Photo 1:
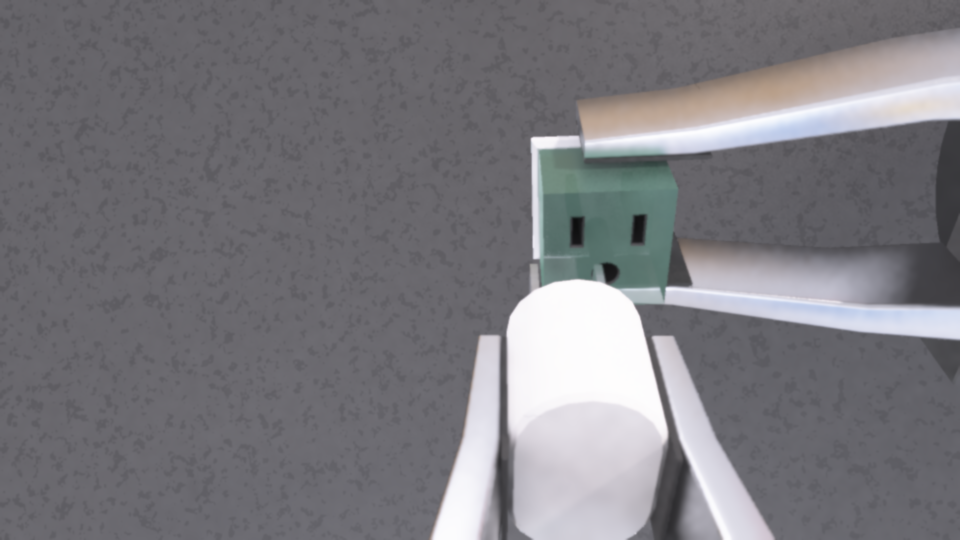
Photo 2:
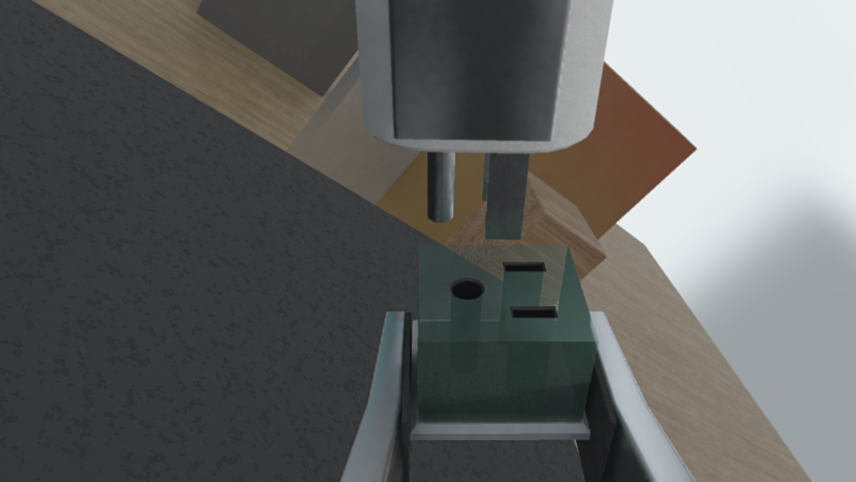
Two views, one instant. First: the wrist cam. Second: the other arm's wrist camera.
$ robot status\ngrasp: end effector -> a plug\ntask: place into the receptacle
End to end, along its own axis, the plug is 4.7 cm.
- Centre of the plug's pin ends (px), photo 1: [563, 295]
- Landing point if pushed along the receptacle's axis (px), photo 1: [560, 271]
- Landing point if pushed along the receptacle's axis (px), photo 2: [470, 256]
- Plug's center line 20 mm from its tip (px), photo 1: [571, 362]
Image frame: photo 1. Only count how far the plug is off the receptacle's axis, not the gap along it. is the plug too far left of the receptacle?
yes
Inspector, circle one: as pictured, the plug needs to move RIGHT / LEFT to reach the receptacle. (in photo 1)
Right
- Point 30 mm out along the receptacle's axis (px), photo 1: [627, 347]
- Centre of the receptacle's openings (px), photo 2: [500, 288]
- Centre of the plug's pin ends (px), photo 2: [472, 218]
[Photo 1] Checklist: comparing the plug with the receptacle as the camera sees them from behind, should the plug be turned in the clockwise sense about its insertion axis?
No
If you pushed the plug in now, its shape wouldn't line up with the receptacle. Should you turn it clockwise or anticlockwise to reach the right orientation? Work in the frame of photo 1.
Turn it anticlockwise.
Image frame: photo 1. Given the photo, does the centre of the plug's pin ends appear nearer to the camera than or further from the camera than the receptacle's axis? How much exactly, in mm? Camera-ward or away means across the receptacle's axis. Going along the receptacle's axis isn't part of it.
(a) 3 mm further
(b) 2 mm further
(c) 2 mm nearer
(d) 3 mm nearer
a
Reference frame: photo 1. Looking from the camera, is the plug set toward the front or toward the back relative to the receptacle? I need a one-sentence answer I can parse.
It is set toward the back.
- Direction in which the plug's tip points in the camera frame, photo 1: [0.02, -0.59, 0.81]
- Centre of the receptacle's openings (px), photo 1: [606, 251]
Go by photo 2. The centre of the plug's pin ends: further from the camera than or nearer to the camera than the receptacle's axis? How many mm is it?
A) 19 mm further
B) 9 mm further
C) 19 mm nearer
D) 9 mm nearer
B
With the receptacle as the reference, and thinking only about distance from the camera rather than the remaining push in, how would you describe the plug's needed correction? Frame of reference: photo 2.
Closer to the camera
